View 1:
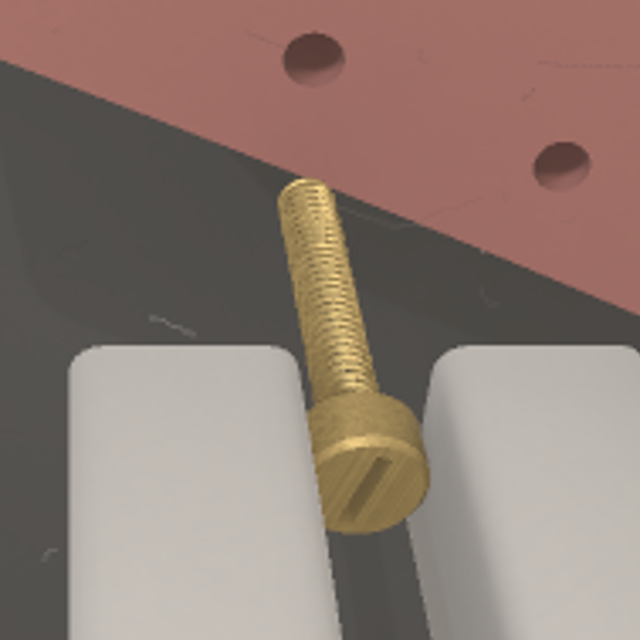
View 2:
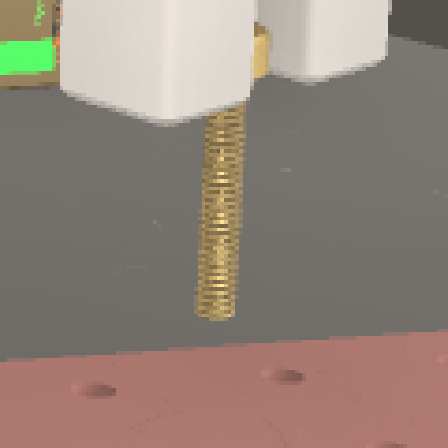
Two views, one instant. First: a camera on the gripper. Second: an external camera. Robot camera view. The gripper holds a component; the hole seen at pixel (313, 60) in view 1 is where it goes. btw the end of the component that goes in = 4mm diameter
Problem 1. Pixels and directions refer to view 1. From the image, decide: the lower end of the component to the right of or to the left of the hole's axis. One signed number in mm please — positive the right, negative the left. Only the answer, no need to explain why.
-1.4
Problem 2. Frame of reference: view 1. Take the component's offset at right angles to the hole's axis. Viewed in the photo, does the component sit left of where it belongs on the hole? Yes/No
Yes
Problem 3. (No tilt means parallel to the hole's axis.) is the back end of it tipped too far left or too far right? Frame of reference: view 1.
right
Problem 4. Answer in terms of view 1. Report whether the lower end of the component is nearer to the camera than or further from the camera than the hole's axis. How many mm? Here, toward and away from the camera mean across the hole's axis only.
8.9 mm further
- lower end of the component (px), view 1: (305, 200)
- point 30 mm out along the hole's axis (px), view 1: (338, 336)
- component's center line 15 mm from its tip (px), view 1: (334, 336)
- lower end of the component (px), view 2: (215, 312)
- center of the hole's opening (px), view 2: (282, 375)
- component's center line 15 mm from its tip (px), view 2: (223, 165)
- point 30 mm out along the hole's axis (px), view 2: (318, 69)
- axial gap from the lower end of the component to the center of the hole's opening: 3.7 mm
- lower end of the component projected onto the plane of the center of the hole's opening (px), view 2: (211, 348)
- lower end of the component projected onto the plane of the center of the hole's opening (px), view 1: (303, 171)
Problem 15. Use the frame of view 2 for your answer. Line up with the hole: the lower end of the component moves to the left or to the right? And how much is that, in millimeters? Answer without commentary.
7.1 mm right
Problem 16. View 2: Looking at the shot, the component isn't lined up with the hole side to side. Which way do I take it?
Right
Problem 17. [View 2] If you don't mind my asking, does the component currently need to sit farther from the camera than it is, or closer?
closer
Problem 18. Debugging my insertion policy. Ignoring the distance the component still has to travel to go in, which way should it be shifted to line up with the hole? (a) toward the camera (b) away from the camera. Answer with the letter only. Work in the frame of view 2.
a
